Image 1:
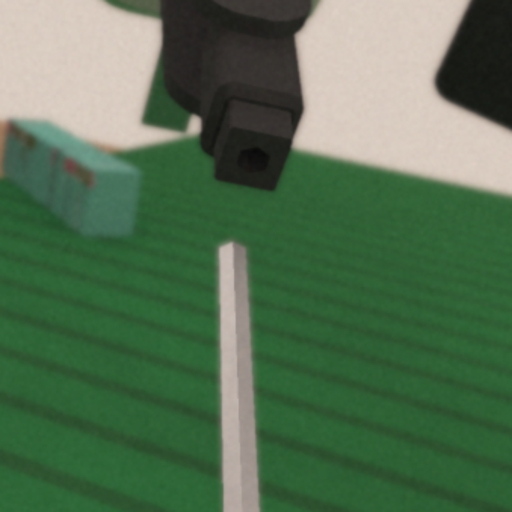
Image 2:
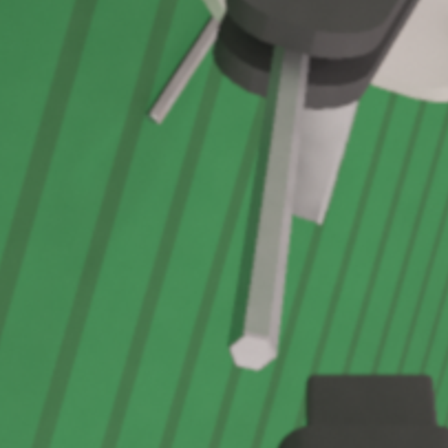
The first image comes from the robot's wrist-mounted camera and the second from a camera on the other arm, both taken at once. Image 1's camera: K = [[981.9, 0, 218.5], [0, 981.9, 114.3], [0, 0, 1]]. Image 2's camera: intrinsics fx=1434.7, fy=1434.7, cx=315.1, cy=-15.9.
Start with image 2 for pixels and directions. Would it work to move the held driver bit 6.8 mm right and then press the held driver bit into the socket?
Not yet. Tilt the held driver bit's tail end 3° left, pivoting on its leading end. Turn it 14° clockwise, as seen from its tail end. Then make that move, and slide it straight in.
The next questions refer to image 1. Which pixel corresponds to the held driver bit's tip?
(232, 252)
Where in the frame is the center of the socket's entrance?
(253, 160)
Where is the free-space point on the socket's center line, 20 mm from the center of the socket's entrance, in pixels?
(261, 310)
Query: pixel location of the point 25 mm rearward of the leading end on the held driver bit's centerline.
(239, 467)
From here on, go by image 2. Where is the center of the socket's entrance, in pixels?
(368, 420)
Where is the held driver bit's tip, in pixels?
(251, 352)
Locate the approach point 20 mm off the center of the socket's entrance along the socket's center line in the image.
(359, 217)
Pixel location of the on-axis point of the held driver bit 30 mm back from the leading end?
(284, 106)
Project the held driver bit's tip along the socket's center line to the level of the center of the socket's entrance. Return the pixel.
(246, 426)
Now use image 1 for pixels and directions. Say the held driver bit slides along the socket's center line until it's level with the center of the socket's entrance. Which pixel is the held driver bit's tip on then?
(231, 209)
